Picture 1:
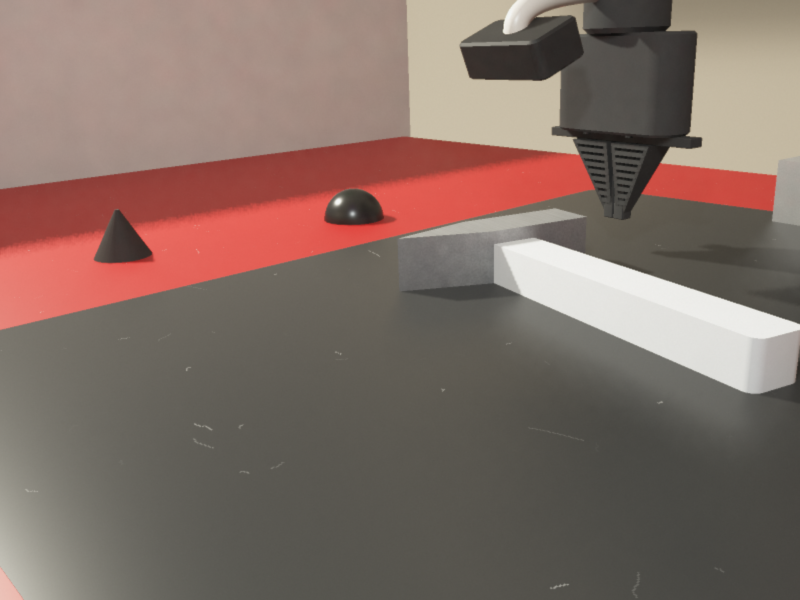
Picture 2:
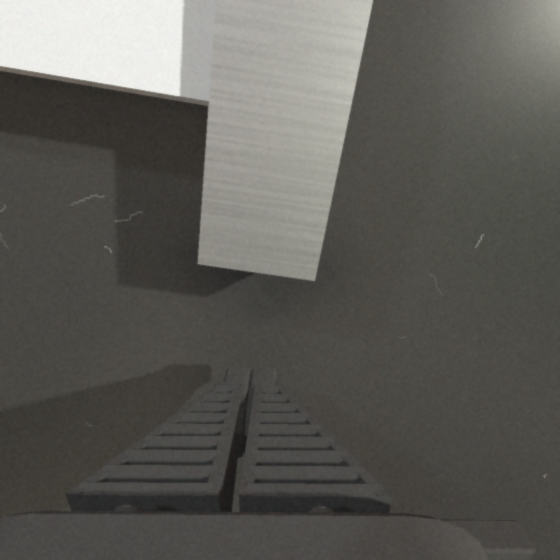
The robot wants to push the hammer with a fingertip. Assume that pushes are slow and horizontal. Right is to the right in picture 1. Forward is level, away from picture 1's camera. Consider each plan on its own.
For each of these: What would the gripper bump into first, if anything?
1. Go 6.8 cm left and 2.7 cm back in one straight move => The hammer
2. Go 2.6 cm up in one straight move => Nothing
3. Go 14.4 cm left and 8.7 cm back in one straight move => The hammer
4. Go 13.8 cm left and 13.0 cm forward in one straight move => Nothing
